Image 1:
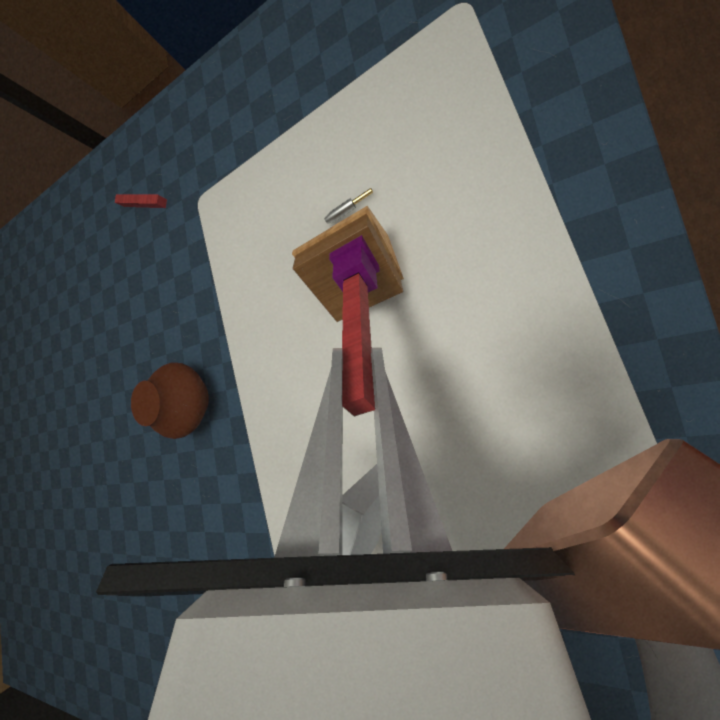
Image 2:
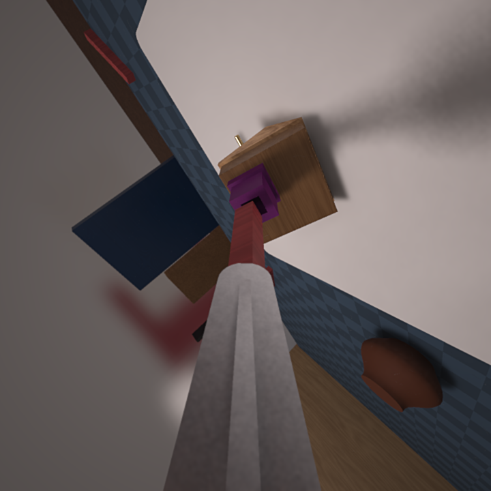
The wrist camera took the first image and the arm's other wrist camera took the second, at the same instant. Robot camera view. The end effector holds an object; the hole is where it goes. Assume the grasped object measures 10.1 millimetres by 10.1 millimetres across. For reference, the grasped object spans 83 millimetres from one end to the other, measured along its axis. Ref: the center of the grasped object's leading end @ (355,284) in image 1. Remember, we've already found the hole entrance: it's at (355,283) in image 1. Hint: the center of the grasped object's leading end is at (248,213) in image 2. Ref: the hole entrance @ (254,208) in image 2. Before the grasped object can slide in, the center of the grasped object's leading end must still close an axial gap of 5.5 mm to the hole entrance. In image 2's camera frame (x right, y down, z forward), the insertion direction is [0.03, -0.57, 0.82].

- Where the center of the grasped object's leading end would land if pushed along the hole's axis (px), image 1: (355,278)
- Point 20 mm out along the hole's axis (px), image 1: (355,304)
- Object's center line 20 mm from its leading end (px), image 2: (248,233)
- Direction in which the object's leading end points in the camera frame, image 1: [-0.03, -0.75, 0.66]
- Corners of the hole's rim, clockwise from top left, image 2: (240,204), (258,195), (267,212), (250,220)
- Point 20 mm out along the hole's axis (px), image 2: (254,227)
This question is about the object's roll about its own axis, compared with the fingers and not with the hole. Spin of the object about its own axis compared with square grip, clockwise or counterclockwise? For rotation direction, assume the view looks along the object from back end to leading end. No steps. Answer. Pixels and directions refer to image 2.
Counterclockwise
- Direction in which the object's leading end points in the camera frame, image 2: [0.02, -0.57, 0.82]
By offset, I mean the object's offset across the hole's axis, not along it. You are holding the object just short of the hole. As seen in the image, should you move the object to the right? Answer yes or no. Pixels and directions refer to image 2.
Yes
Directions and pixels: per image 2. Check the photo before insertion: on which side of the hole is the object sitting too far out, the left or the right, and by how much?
The left, 2.9 mm
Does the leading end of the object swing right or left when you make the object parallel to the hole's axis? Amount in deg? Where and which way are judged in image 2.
0°
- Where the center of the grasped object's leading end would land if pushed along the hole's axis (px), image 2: (248,208)
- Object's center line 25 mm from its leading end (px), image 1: (356,312)
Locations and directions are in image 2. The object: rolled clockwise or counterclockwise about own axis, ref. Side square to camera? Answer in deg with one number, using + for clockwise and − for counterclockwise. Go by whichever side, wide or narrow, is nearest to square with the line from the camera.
-30
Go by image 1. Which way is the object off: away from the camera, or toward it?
toward
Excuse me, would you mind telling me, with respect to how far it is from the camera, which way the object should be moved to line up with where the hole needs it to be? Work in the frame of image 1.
Farther from the camera
